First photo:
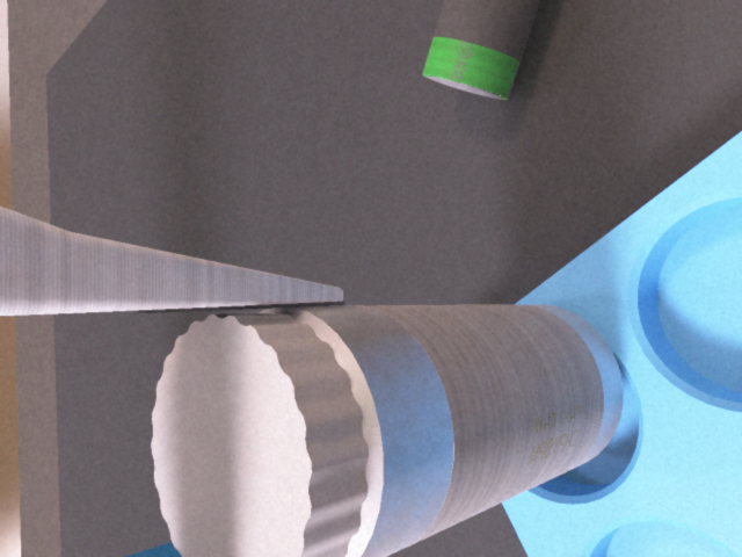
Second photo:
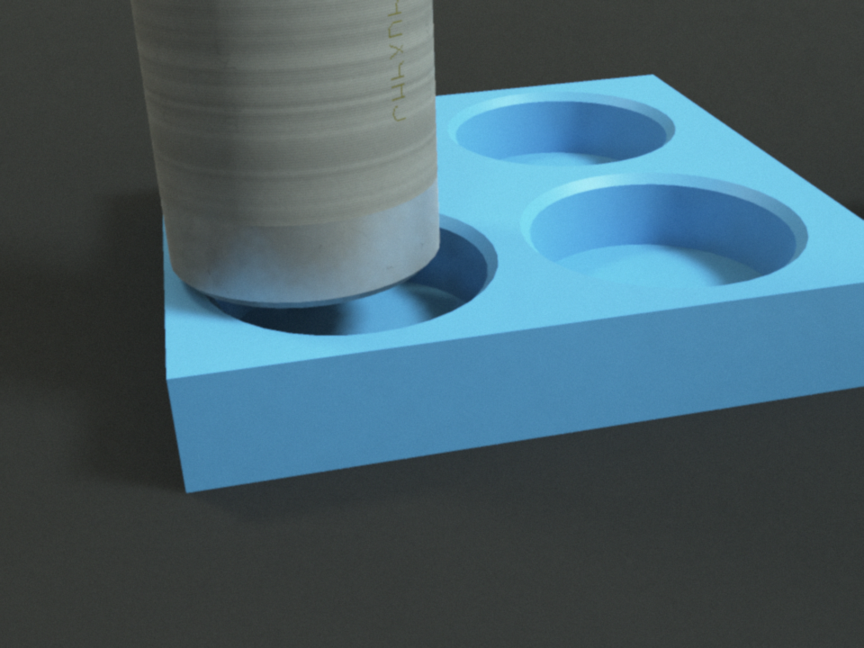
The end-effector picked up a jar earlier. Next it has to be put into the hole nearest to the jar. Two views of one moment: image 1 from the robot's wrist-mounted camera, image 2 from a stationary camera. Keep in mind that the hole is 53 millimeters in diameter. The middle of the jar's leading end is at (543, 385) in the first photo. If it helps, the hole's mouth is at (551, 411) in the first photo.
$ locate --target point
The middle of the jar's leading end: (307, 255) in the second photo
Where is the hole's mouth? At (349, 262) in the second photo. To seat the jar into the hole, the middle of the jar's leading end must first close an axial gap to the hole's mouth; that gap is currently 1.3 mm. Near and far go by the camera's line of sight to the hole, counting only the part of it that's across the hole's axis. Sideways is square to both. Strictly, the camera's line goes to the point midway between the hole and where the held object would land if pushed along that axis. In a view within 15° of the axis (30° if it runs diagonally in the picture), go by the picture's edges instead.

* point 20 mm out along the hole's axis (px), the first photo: (517, 421)
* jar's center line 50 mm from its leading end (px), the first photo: (451, 405)
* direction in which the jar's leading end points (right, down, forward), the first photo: [0.68, 0.03, 0.73]
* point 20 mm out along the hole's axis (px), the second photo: (342, 164)
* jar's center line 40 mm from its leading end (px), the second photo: (288, 46)
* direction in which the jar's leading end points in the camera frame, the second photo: [0.03, 0.90, 0.44]
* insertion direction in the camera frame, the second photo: [0.03, 0.87, 0.48]
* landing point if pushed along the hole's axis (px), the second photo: (307, 261)
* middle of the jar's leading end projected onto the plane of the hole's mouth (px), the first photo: (545, 384)
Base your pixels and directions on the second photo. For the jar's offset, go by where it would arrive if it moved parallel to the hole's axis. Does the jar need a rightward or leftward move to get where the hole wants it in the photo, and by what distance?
Rightward, 8 mm
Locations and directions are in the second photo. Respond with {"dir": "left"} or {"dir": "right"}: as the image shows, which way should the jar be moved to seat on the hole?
{"dir": "right"}
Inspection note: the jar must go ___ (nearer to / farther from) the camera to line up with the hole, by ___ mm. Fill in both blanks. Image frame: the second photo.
Nearer to, 2 mm
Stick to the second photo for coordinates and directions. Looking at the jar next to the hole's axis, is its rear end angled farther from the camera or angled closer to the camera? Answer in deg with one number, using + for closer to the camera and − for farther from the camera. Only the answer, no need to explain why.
-3
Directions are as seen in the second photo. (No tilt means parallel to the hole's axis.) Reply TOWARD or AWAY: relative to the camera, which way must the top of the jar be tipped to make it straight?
TOWARD
